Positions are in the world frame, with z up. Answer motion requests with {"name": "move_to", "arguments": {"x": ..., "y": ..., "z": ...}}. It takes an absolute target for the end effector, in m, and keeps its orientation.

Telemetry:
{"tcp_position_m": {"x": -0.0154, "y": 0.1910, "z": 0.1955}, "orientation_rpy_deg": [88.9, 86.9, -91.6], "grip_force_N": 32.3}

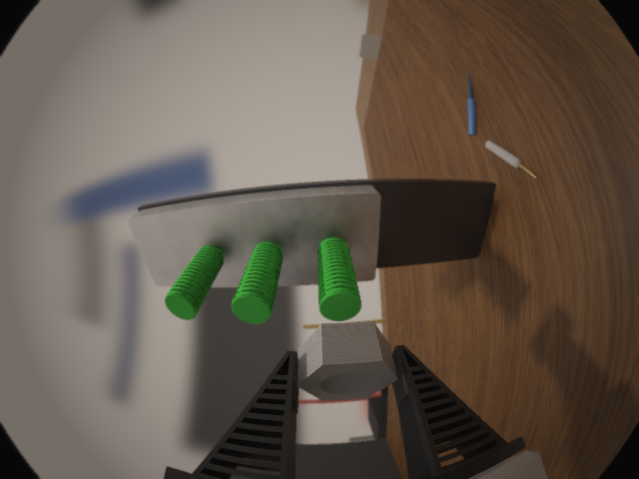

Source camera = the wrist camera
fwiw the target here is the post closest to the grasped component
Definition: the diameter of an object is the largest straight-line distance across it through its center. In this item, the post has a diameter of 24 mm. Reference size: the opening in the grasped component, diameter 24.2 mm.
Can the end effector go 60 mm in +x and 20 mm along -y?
{"name": "move_to", "arguments": {"x": 0.0446, "y": 0.1710, "z": 0.1955}}
